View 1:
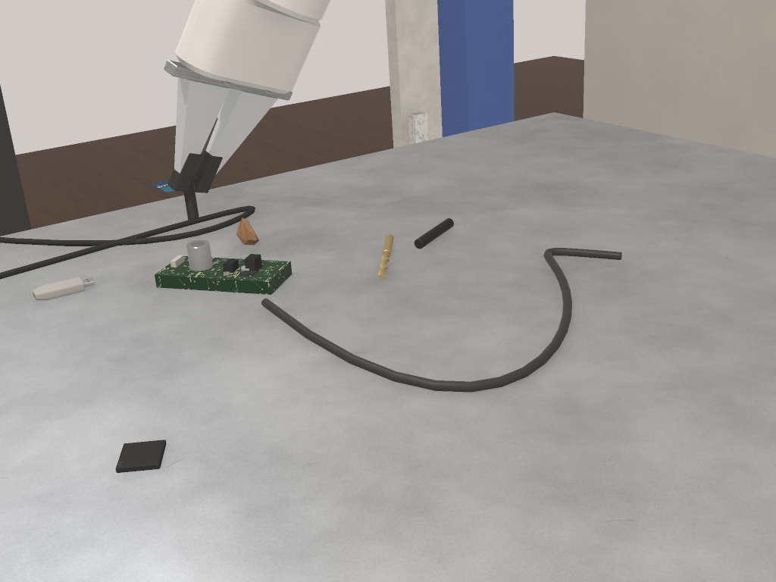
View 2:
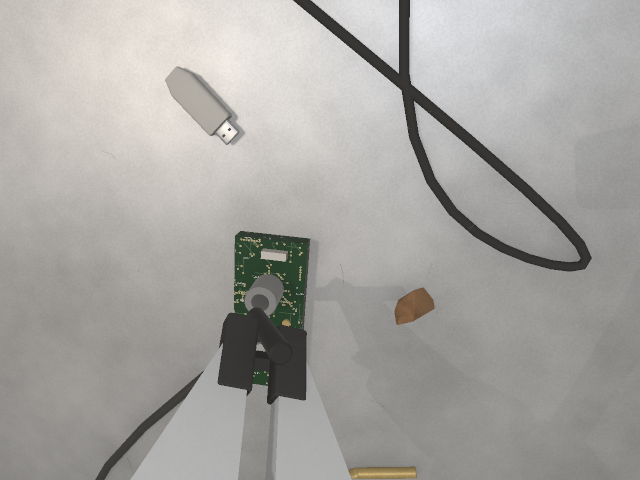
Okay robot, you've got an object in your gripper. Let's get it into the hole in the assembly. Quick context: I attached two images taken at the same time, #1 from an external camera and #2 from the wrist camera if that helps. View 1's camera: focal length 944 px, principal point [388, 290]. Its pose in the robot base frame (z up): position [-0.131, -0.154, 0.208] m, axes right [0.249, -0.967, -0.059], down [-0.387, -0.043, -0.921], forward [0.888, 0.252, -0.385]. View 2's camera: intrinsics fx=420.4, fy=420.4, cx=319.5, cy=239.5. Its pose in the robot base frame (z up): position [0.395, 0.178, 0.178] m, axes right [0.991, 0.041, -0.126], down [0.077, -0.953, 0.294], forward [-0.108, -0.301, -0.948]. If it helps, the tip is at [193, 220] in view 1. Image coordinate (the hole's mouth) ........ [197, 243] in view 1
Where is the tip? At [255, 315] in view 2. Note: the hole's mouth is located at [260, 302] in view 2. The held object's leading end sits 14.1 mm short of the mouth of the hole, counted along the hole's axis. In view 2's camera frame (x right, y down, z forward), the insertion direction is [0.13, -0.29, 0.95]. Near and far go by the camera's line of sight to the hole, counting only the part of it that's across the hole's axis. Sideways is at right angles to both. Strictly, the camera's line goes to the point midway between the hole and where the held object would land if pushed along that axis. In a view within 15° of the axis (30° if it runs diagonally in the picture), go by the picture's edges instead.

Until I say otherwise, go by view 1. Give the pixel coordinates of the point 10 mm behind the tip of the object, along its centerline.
[191, 203]
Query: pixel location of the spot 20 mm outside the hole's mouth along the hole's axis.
[193, 211]
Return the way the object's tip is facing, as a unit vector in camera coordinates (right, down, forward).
[0.17, 0.98, -0.08]
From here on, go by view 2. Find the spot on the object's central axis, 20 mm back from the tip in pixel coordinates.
[265, 329]
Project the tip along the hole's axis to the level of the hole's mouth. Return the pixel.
[265, 299]
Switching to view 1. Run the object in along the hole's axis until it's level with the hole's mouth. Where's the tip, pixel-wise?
[197, 242]
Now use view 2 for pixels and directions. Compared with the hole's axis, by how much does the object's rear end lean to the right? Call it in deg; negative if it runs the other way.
15
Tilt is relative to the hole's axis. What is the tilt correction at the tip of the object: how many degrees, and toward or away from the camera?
24° toward the camera
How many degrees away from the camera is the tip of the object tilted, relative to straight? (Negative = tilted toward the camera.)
24°
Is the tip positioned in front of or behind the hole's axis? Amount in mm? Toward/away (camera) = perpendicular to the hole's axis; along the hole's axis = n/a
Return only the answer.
2.4 mm in front
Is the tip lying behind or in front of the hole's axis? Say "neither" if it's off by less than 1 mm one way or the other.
in front
